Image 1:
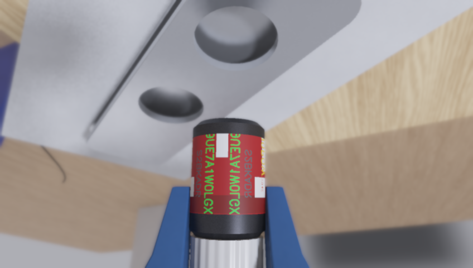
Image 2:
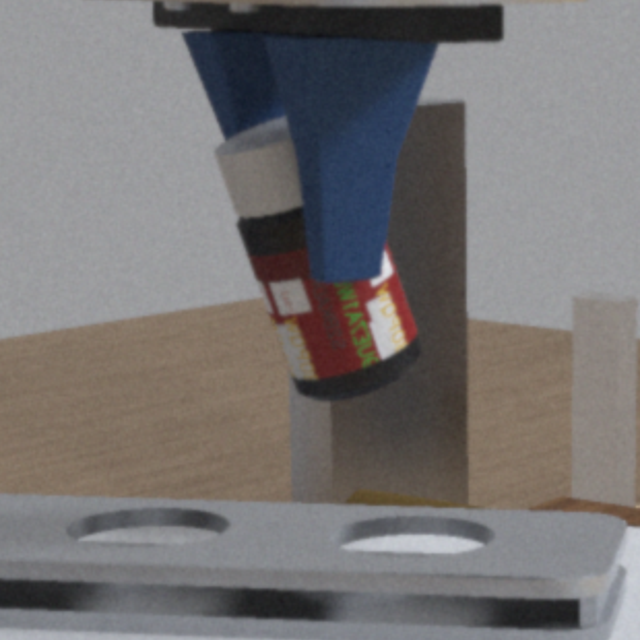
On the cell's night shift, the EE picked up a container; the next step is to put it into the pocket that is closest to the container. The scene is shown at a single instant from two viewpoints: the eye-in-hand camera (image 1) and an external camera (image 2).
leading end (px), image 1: (229, 124)
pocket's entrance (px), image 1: (235, 42)
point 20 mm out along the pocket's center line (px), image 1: (236, 83)
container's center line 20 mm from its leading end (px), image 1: (228, 181)
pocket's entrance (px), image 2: (412, 535)
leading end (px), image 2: (362, 377)
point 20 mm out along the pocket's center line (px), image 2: (411, 435)
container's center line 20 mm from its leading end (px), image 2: (328, 281)
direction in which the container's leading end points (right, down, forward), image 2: [0.30, 0.88, 0.38]
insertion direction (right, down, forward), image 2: [0.00, 0.97, 0.26]
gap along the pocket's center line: 32 mm
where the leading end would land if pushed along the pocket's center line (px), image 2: (366, 538)
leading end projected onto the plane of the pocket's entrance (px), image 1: (229, 58)
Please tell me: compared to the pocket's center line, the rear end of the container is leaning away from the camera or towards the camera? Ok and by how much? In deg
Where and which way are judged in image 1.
19° away
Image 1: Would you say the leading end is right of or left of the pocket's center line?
left
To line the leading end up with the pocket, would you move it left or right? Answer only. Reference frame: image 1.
right
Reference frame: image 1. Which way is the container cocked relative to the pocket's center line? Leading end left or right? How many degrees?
1° right
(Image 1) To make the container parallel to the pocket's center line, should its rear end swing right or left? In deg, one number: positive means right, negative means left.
1
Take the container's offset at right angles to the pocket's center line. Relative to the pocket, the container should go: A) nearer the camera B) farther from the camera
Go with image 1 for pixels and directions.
A
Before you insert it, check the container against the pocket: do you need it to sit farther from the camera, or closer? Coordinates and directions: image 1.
Closer
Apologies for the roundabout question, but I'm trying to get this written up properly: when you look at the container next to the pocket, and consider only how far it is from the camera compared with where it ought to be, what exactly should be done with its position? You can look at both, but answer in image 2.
Move it farther from the camera
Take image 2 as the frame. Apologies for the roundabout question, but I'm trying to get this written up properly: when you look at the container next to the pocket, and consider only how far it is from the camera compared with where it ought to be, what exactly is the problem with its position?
It's too close to the camera
